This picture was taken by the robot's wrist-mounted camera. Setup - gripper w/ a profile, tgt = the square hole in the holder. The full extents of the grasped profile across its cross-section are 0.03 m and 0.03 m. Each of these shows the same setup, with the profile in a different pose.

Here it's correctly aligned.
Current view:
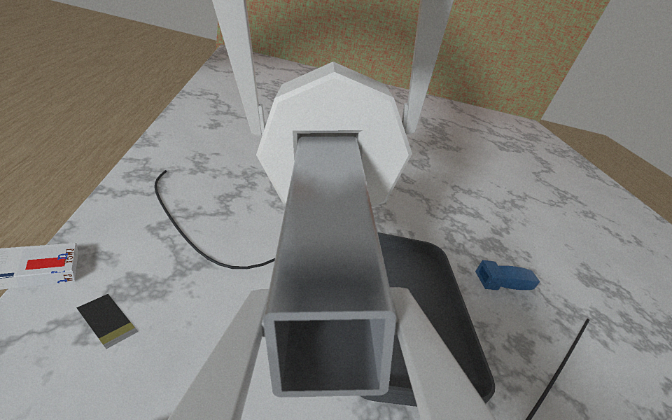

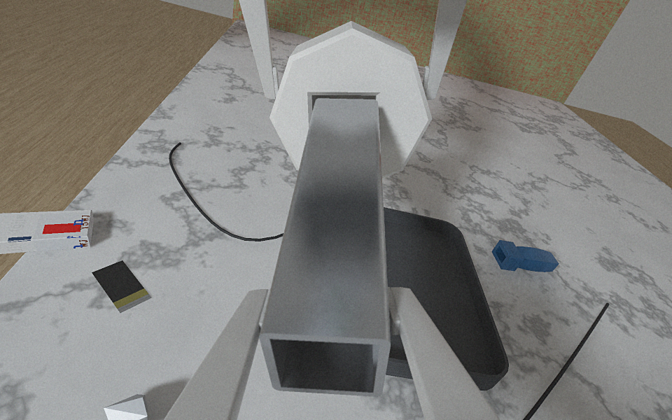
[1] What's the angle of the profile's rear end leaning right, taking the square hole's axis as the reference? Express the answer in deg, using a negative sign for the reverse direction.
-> -2.5
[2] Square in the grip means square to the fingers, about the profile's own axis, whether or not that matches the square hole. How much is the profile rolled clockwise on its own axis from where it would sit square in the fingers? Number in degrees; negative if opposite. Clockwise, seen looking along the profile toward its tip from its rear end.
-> -0.7
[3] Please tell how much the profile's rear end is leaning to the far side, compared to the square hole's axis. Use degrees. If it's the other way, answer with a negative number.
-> 9.3

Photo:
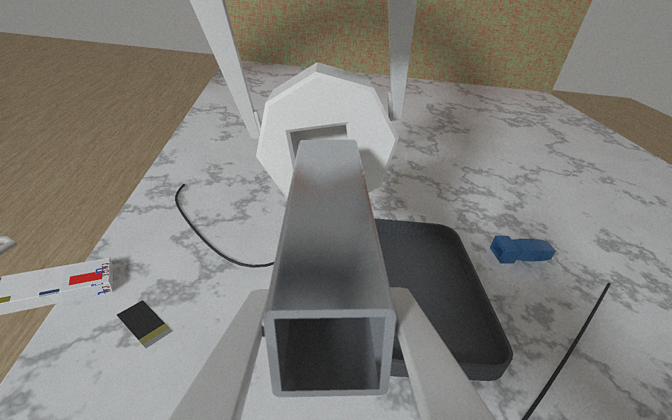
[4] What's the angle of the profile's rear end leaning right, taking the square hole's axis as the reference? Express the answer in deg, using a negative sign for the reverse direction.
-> 0.0
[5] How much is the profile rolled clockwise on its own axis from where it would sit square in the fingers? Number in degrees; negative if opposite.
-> 0.0
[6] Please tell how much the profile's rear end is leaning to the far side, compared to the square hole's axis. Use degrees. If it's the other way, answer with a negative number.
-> -1.0

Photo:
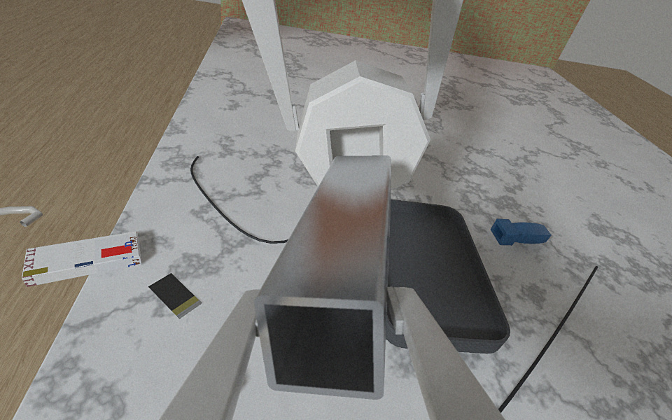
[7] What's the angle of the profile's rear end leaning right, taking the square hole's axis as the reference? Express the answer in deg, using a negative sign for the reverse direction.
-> -7.8
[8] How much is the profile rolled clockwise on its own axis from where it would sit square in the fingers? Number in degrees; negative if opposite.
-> -2.9
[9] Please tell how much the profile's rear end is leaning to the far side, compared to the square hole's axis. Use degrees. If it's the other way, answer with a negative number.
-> -13.7

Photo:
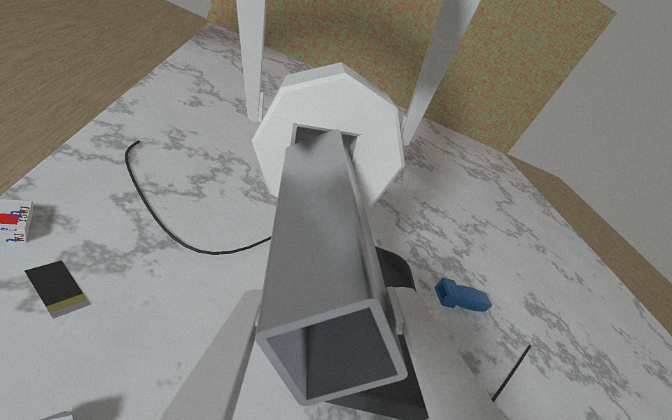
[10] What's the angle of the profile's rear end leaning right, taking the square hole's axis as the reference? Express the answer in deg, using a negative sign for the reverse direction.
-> 1.2
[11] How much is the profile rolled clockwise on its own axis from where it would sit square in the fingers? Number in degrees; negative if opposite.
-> -19.5
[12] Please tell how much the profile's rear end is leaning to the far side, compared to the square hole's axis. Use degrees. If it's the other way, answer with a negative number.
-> 0.1

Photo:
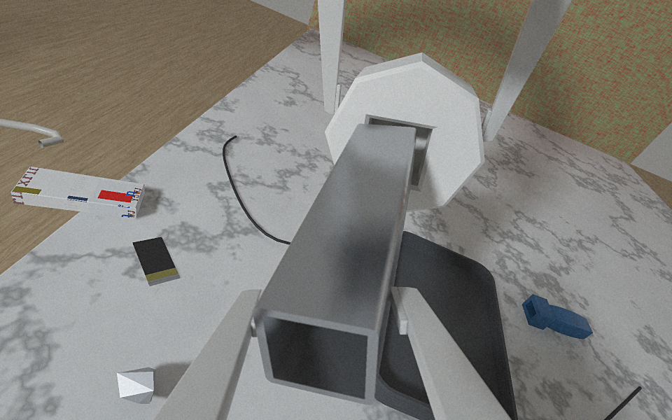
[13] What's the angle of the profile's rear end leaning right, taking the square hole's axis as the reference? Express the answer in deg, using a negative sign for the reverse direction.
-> -1.9
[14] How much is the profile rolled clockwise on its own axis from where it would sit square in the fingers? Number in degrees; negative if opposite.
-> -1.1
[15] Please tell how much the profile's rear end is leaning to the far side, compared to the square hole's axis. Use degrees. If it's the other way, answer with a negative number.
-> 4.6

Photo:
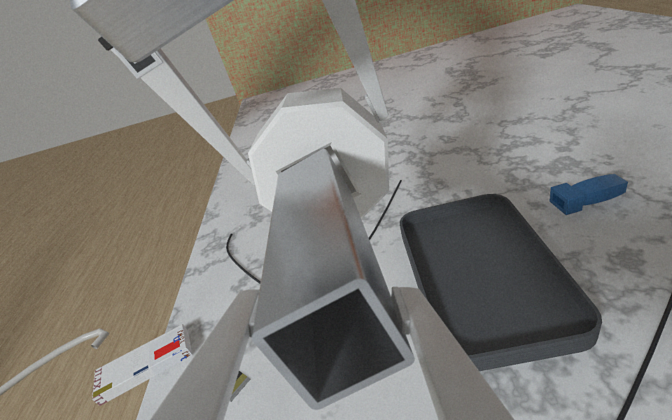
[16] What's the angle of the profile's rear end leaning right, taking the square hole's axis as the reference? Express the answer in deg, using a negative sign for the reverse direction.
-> 3.7
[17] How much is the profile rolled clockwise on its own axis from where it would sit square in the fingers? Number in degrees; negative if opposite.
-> -28.9
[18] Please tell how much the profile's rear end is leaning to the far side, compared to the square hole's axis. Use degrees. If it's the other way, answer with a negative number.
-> -6.9

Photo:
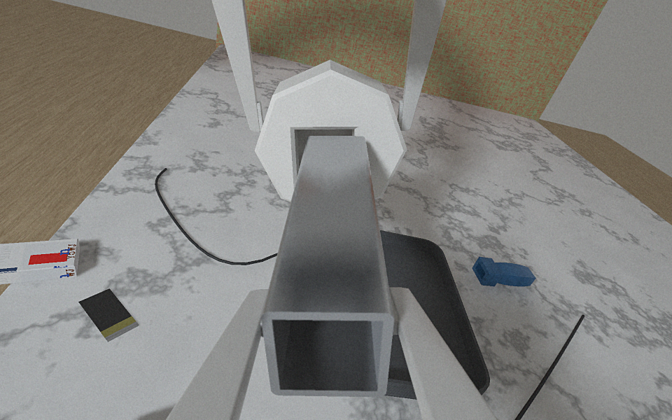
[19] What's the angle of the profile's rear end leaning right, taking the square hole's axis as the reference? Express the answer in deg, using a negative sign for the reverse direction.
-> -2.3
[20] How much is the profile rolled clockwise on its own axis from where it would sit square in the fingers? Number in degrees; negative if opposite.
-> 0.0
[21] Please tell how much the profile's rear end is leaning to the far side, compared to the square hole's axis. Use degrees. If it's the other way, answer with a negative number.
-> 0.2
